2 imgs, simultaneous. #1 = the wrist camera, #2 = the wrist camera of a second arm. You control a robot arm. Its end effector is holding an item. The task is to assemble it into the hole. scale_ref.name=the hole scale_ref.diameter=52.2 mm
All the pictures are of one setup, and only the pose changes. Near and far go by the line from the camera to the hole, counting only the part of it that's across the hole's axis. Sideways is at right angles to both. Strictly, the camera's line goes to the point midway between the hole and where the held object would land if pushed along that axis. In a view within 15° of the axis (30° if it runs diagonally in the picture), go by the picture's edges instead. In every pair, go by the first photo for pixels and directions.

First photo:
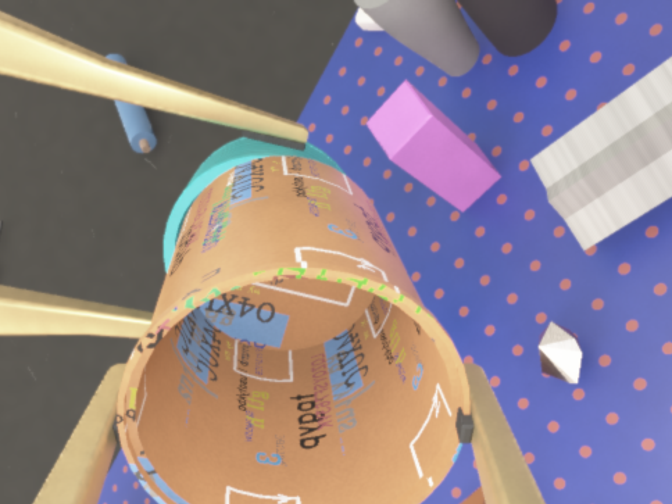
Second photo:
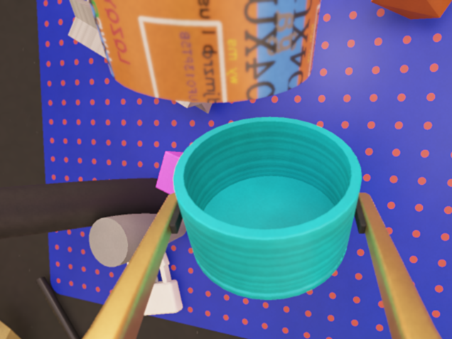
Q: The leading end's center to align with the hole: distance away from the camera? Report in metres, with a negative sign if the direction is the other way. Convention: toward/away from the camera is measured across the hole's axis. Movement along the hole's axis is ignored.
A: 0.0126
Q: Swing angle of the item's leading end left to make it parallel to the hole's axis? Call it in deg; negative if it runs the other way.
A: -5
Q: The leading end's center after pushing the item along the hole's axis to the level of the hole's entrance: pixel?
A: (289, 223)
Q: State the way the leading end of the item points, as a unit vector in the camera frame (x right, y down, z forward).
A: [-0.08, -0.60, 0.80]

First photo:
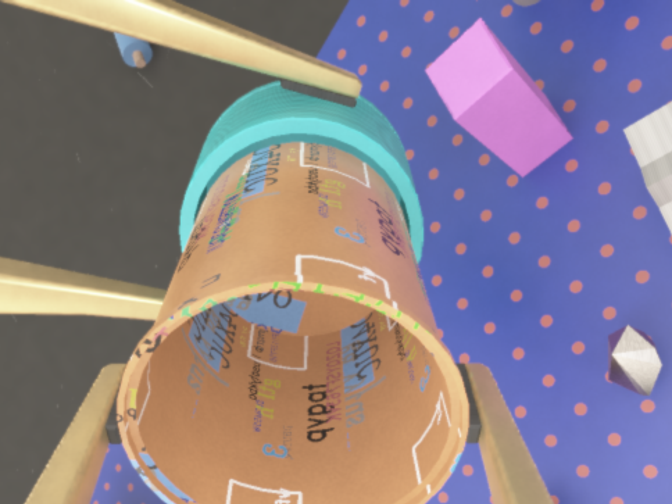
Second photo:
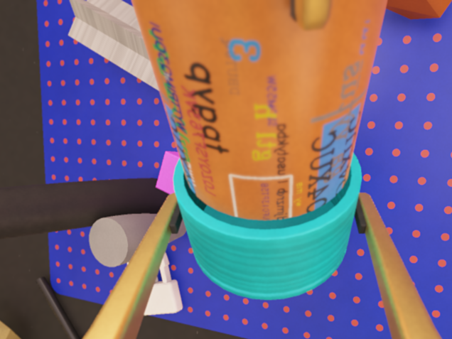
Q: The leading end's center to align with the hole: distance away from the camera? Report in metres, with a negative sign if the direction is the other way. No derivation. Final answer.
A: 0.0000
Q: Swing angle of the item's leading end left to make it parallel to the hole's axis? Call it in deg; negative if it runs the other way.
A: 0
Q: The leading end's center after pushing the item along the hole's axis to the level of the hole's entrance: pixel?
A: (302, 244)
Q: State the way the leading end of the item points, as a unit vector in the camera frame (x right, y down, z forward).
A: [-0.01, -0.65, 0.76]

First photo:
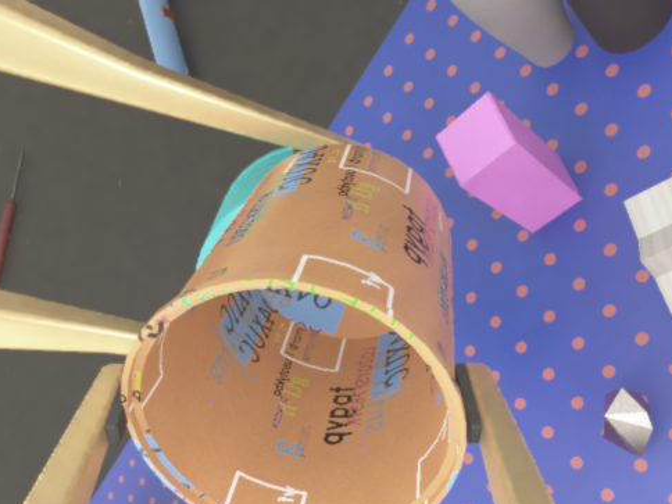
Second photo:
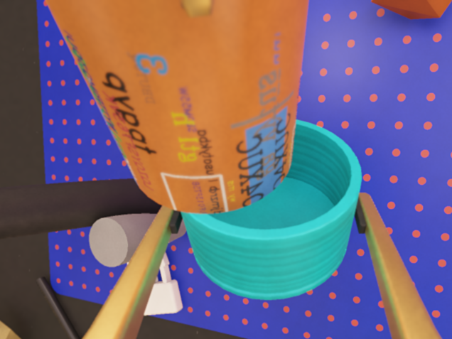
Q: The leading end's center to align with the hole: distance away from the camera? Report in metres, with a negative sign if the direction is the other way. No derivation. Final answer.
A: 0.0163
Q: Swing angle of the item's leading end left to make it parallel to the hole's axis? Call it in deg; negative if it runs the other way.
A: 5
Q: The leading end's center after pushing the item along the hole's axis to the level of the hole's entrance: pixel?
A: (344, 247)
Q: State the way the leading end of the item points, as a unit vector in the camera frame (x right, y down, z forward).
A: [0.16, -0.64, 0.75]

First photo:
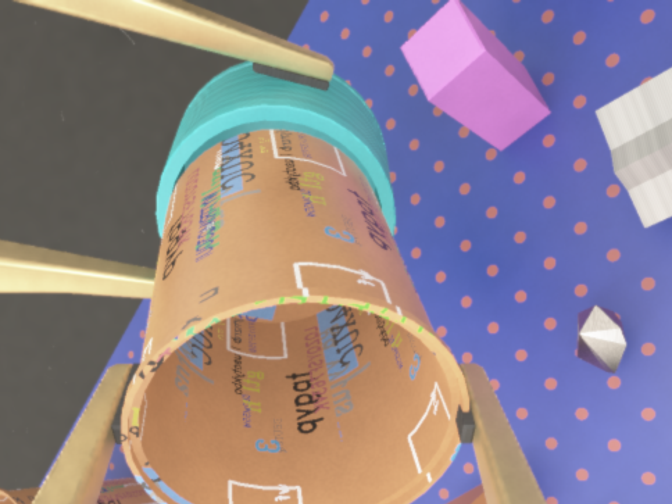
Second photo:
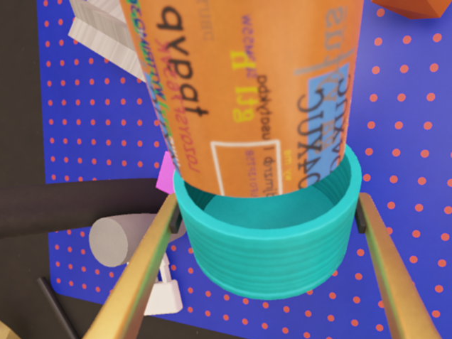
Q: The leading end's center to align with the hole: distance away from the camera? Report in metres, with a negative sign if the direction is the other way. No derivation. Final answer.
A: 0.0025
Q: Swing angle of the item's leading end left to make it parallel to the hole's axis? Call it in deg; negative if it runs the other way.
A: -6
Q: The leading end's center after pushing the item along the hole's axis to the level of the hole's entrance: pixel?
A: (276, 218)
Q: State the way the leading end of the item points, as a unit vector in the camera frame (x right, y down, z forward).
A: [-0.12, -0.70, 0.71]

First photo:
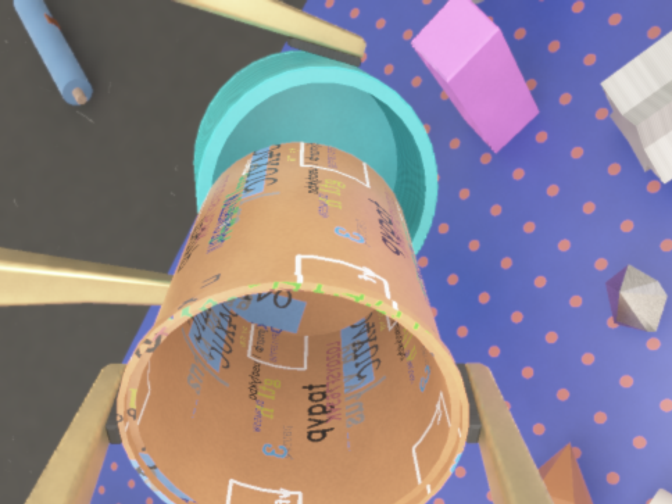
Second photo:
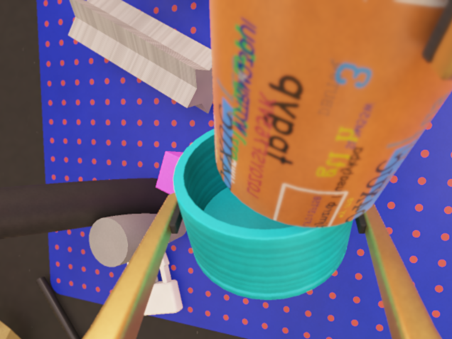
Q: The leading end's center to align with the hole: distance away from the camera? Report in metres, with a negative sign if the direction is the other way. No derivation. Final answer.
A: -0.0056
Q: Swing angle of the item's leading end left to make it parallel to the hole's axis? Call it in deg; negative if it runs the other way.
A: 12
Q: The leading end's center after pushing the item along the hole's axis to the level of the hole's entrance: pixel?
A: (298, 240)
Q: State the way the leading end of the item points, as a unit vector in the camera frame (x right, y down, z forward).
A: [-0.01, -0.65, 0.76]
